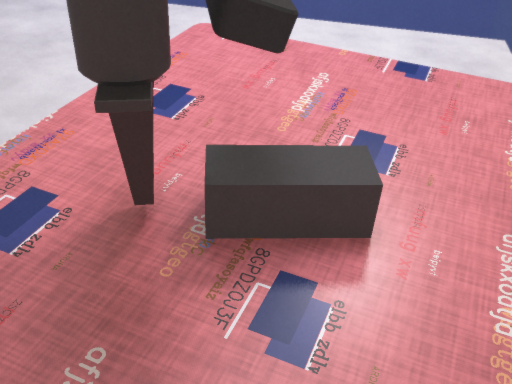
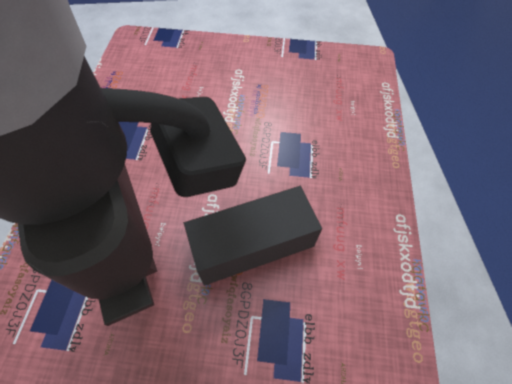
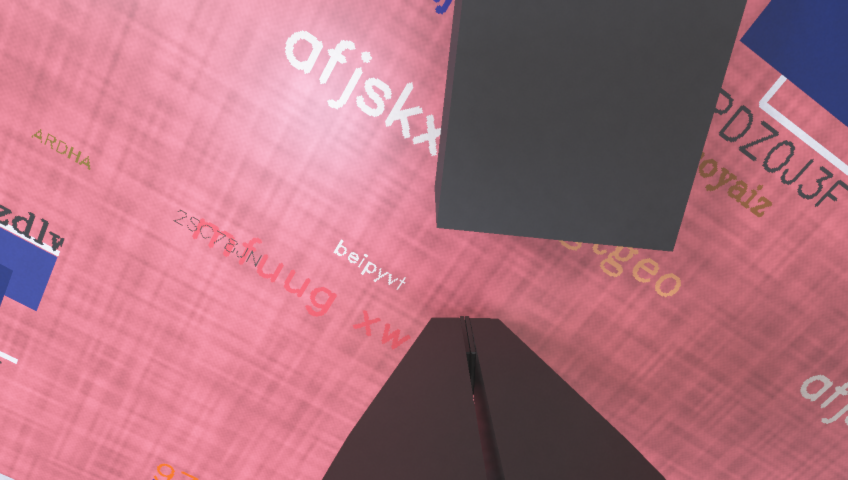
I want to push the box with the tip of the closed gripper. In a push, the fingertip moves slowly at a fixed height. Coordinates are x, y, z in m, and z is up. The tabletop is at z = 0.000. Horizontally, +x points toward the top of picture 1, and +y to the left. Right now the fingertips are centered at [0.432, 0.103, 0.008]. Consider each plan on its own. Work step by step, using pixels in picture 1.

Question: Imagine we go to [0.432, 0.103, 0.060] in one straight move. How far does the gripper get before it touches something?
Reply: Path of the gripper's tip: [144, 197] to [137, 126]
Height above the table: 0.008 m to 0.060 m
Nothing is in the way.
Answer: All the way

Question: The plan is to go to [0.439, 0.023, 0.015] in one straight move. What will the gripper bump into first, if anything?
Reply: Path of the gripper's tip: [144, 197] to [272, 185]
Height above the table: 0.008 m to 0.015 m
After 0.031 m, a finger hits the box at [206, 169].
Answer: The box
